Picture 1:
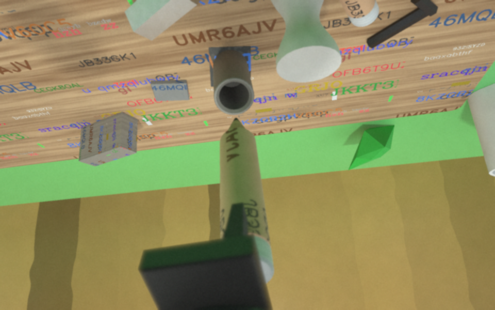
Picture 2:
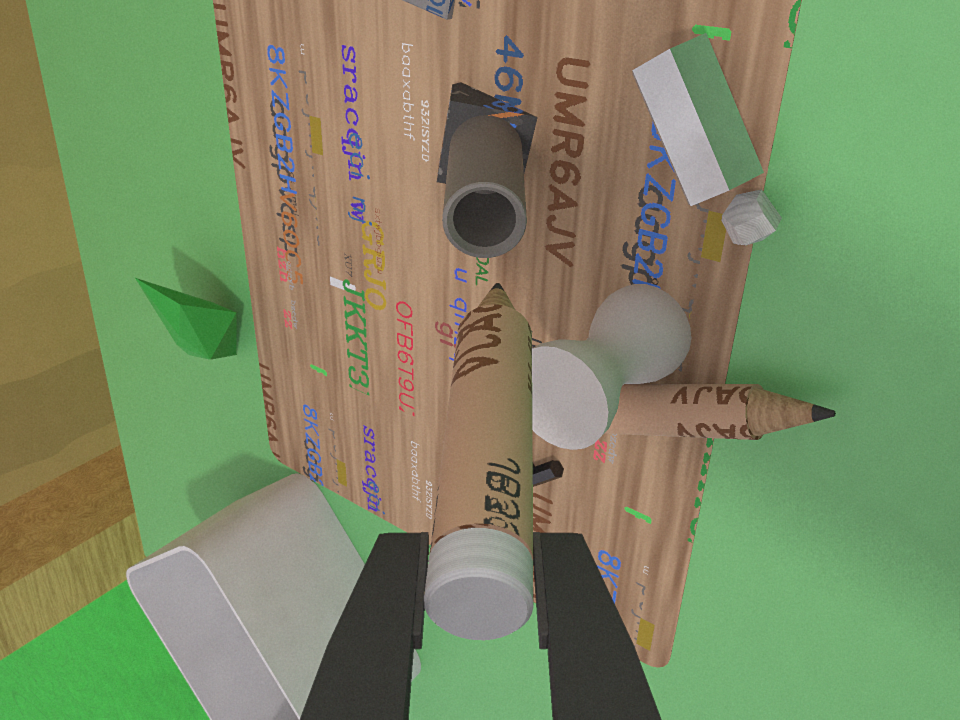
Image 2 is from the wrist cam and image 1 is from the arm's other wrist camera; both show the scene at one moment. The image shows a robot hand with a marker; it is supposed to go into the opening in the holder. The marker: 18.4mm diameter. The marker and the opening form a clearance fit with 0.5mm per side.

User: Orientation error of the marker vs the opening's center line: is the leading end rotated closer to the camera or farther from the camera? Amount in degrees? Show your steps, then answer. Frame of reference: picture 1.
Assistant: If it were straight, the marker would be seen about 28° from end-on
It's seen about 30° from end-on
Its tail end leans 30 - 28 = 2° farther from the camera, so its leading end points closer to the camera
So: Closer, 2°
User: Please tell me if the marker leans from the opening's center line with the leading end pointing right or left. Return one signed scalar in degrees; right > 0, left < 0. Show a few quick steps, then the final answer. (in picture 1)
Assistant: Leading end at [236, 119]
50 mm back along its center line: [240, 173]
If it were straight, that would be at [242, 170]
The difference has a component of 2.7 px left
At about 2.2 px/mm, that's 2.7 / 2.2 = 1.2 mm
Its tail end leans asin(1.2 / 50) = 1° that way, so its leading end points right
So: +1
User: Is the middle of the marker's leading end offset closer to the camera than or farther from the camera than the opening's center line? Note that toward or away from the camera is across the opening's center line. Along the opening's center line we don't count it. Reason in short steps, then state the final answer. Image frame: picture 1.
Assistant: Picture 1: leading end at [236, 119], opening at [234, 97]
Picture 2: leading end at [497, 285], opening at [484, 221]
Let g be the gap along the axis, d the offset away from picture 1's camera, and s the offset to the right in picture 1
s ≈ -0.6 mm
In picture 1 it looks 12.0 mm out along the axis: 0.42 g + 0.91 d = 12.0
In picture 2 it looks 17.0 mm out along the axis: 0.46 g - 0.07 d + 0.88 s = 17.0
Solving: g = 37.5 mm, d = -4.1 mm
So: Closer
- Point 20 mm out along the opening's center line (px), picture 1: [236, 111]
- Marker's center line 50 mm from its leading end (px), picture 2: [490, 399]
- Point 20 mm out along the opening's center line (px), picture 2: [483, 254]
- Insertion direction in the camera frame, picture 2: [0.01, -0.61, 0.80]
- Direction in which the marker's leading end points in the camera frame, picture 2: [0.05, -0.58, 0.81]
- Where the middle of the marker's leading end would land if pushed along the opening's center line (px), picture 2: [497, 221]
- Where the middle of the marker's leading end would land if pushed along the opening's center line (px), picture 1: [232, 91]
